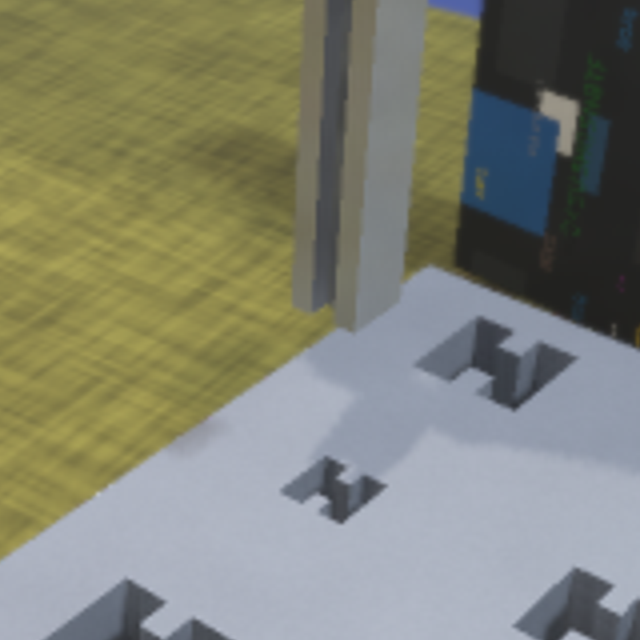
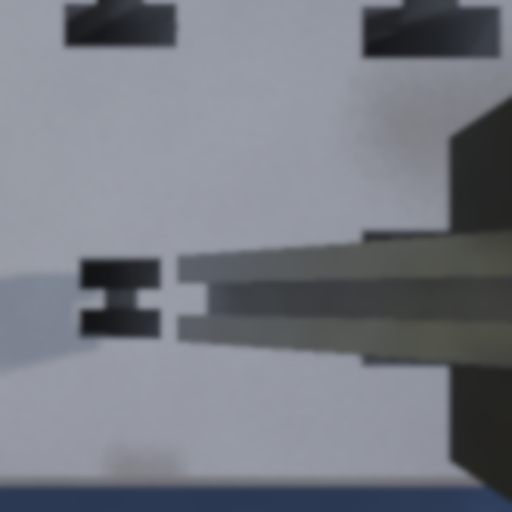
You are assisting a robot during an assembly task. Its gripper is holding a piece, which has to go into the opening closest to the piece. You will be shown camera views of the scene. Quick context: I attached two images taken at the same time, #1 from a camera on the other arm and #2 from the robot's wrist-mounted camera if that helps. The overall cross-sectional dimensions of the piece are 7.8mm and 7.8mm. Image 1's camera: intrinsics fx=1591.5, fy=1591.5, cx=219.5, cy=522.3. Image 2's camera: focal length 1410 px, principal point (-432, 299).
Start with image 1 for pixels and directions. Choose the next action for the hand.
It's lined up and straight, so push it straight in.
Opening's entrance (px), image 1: (333, 489)
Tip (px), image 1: (346, 303)
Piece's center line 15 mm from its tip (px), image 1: (354, 167)
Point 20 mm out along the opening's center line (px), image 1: (342, 334)
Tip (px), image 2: (221, 298)
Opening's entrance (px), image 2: (120, 298)
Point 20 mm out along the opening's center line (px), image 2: (205, 298)
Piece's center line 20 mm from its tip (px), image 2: (343, 298)
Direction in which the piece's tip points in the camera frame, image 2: [0.01, 0.00, 1.00]
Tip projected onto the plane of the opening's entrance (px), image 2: (118, 298)
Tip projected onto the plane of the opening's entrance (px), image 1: (334, 488)
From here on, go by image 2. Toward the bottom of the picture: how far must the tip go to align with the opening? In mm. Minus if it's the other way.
0.0
